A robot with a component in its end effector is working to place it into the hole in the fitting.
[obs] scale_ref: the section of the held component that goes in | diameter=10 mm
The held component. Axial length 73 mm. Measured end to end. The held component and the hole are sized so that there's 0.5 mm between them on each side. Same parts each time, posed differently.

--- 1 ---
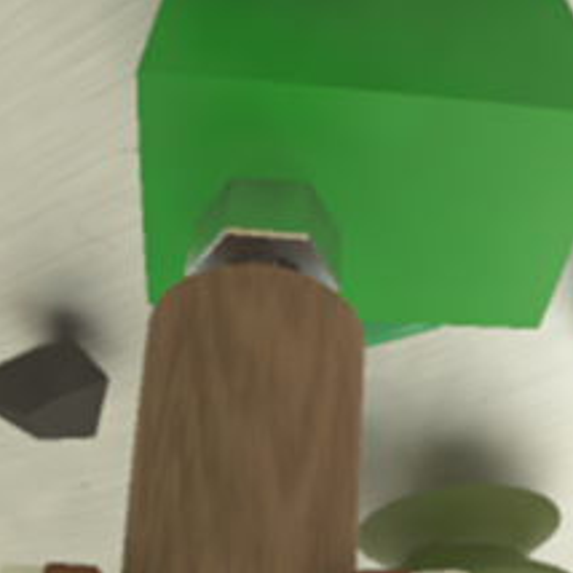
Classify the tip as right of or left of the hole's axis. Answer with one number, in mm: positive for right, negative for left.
0
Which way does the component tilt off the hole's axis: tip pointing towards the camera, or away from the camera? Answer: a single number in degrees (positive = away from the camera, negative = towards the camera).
3
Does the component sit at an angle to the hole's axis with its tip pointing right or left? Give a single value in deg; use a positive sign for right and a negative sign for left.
0
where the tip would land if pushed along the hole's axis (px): (260, 283)
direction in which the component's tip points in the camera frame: [-0.03, -0.57, 0.82]

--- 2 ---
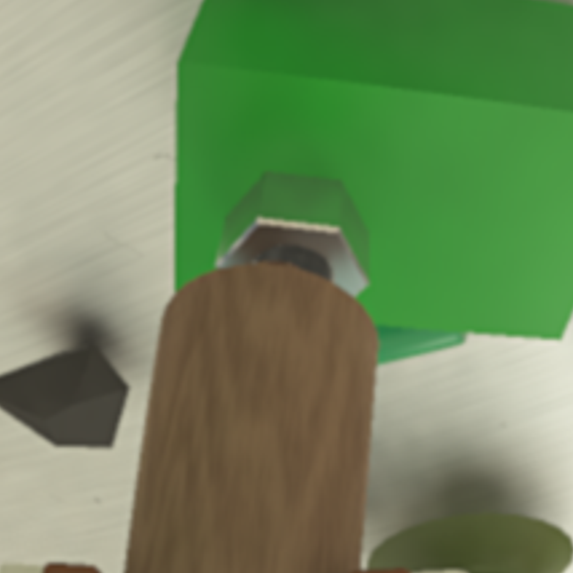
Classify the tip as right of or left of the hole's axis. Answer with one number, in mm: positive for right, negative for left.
-2
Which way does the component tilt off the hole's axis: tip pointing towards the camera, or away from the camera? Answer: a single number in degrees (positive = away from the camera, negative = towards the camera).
0
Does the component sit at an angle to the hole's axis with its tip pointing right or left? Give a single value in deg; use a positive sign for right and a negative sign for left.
0
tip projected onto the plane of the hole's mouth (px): (277, 272)
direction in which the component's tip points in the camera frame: [0.01, -0.57, 0.82]

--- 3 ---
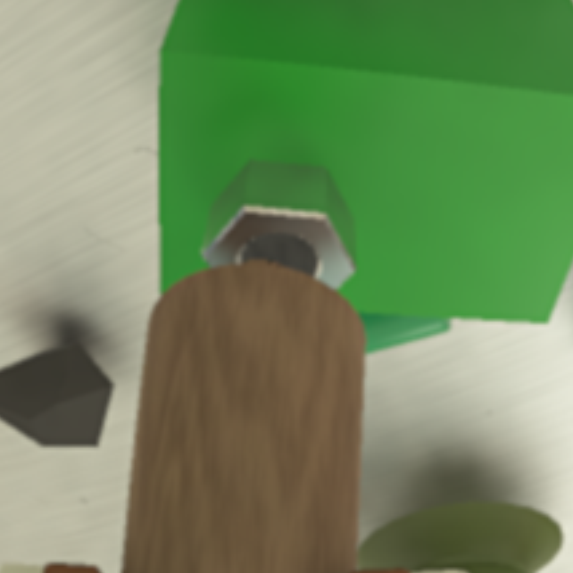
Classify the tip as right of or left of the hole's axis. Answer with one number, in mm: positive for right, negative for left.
-2
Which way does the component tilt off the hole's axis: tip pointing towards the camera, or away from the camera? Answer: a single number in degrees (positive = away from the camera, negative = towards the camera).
0
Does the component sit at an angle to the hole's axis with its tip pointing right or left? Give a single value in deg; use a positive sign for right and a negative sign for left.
0
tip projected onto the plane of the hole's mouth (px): (262, 269)
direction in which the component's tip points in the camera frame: [-0.02, -0.58, 0.82]

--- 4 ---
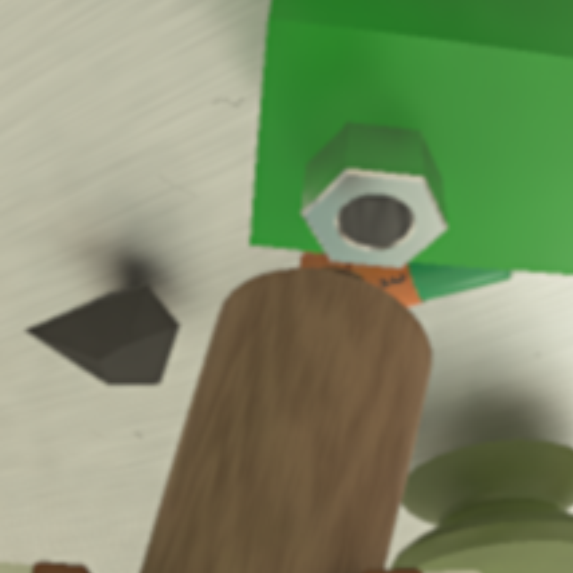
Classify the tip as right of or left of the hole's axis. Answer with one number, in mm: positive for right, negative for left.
-5
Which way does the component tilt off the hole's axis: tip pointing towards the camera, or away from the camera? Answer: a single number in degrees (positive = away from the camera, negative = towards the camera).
6
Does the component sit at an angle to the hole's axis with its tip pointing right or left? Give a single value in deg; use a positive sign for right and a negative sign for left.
9
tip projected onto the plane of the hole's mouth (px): (340, 226)
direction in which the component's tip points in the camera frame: [0.16, -0.56, 0.81]

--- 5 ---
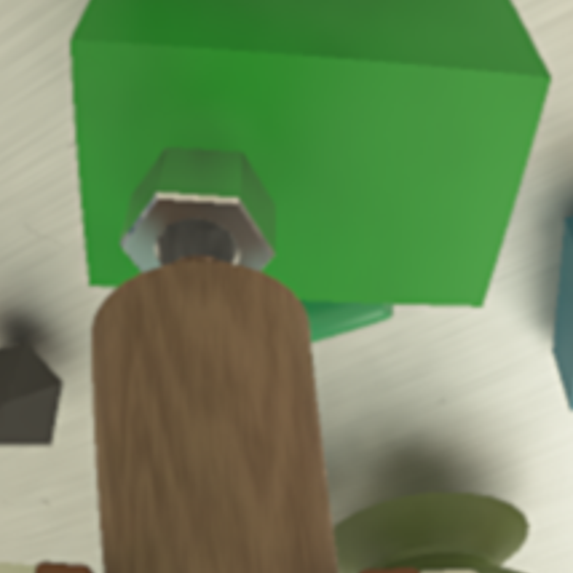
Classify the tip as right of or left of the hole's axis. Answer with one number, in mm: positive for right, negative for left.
0
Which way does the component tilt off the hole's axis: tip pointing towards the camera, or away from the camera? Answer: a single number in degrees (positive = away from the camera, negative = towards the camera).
0
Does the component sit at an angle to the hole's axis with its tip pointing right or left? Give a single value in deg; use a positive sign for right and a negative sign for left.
-7
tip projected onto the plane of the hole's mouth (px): (198, 262)
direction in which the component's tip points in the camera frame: [-0.18, -0.59, 0.79]

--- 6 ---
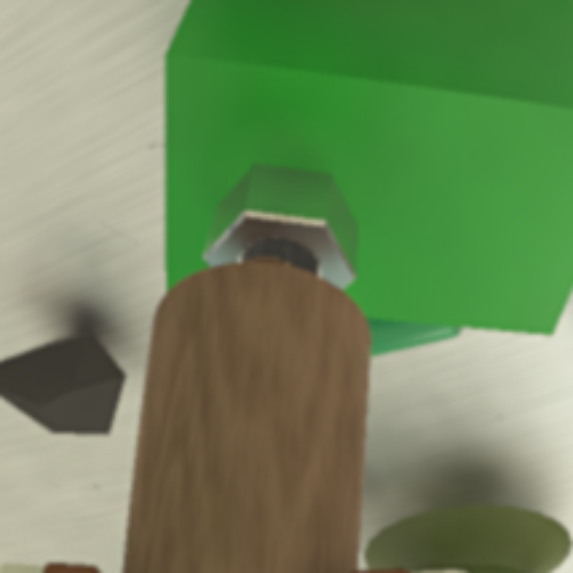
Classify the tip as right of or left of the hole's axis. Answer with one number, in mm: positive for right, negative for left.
-1
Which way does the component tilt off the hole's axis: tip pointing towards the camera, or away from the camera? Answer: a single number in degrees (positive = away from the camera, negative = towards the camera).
1
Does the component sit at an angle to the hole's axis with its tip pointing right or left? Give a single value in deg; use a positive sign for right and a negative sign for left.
-2
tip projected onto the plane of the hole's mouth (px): (269, 266)
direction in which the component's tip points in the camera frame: [-0.01, -0.59, 0.81]

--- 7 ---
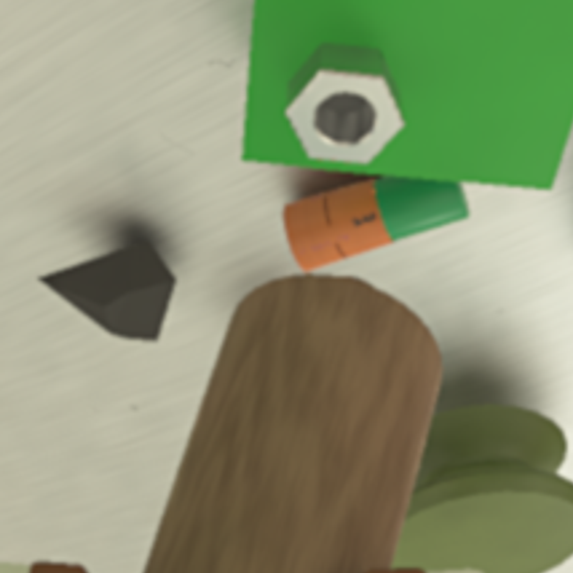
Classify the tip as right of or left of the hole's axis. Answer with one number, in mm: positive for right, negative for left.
0
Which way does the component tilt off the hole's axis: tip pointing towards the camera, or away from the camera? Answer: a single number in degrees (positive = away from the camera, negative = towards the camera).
3
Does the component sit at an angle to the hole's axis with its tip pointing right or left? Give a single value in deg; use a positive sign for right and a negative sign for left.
12
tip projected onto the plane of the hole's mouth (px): (345, 120)
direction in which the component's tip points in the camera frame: [0.19, -0.53, 0.83]

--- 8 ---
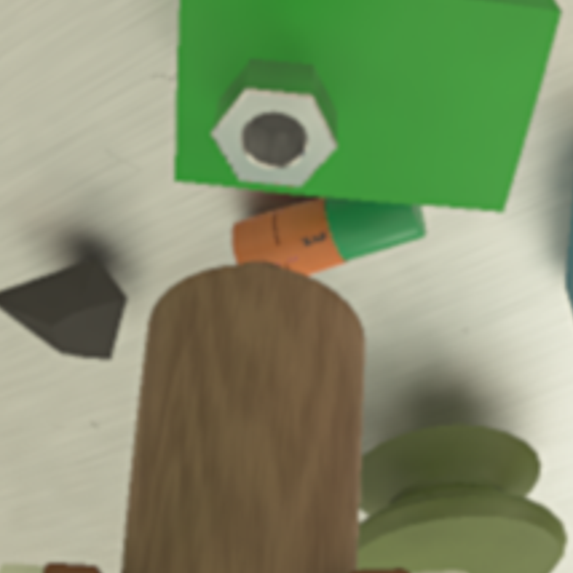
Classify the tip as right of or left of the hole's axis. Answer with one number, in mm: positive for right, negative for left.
0
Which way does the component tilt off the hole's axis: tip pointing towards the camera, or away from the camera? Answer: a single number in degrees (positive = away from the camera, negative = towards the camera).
0
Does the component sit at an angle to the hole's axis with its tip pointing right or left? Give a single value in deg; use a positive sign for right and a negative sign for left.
0
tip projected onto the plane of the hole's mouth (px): (274, 141)
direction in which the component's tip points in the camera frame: [-0.03, -0.57, 0.82]
